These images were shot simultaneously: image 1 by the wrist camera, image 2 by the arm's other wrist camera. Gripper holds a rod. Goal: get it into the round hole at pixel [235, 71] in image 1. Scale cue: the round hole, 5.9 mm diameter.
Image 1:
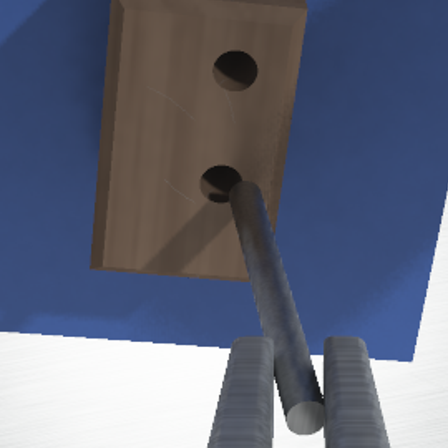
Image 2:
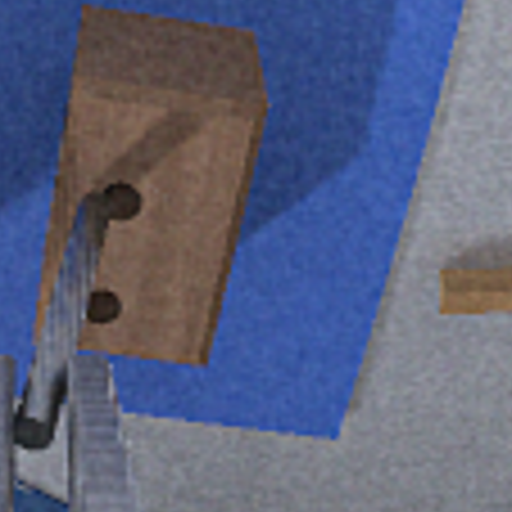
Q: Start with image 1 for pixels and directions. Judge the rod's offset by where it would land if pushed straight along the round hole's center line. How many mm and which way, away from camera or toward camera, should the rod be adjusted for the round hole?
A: 17 mm toward the camera.
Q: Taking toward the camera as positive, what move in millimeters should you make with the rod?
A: 17 mm
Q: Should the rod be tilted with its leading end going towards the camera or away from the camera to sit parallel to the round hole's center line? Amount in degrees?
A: 0°
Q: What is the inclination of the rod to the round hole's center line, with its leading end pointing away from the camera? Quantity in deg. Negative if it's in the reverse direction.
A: 0
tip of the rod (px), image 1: [245, 195]
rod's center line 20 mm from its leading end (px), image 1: [266, 273]
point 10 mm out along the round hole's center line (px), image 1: [236, 103]
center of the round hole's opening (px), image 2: [100, 307]
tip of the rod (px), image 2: [96, 206]
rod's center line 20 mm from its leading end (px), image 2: [73, 287]
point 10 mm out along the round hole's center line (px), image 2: [98, 348]
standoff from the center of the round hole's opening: 2 mm
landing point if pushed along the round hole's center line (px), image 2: [96, 197]
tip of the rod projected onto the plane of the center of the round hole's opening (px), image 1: [244, 187]
